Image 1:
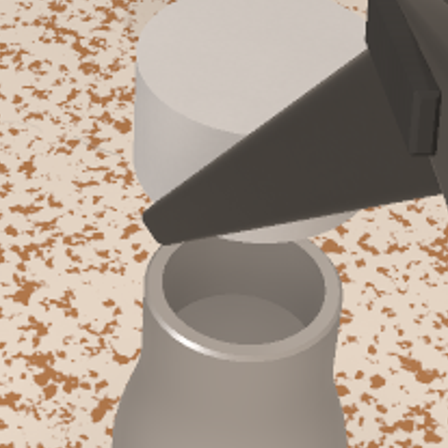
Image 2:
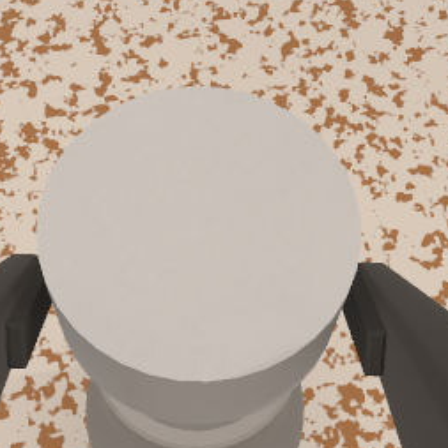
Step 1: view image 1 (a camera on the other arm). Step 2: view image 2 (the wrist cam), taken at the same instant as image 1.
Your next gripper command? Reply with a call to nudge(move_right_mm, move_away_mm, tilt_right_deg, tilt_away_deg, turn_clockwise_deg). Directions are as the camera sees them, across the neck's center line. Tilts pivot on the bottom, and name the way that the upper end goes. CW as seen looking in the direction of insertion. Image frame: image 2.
nudge(0.0, 0.0, 0, 0, 0)
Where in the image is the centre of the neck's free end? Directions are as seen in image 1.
(243, 283)
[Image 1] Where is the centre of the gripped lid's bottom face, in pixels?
(254, 160)
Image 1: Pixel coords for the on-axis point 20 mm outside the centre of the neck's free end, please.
(251, 192)
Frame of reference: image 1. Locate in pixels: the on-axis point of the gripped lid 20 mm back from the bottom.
(263, 57)
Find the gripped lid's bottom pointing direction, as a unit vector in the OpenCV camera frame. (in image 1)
[-0.04, 0.83, 0.55]
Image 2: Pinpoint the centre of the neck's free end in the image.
(196, 347)
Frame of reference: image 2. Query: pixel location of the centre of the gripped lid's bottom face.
(198, 287)
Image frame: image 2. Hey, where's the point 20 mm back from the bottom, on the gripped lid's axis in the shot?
(199, 226)
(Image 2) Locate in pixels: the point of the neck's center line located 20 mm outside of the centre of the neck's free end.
(197, 304)
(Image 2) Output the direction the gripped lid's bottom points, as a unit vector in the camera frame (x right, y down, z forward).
[-0.03, 0.39, 0.92]
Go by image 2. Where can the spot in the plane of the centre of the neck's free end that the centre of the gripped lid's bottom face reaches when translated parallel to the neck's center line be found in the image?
(196, 347)
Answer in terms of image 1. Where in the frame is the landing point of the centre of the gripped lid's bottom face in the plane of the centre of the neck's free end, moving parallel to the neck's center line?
(243, 283)
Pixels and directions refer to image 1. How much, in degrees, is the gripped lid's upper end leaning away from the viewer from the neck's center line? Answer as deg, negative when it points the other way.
0
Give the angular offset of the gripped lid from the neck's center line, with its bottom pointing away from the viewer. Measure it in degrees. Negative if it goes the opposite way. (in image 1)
0
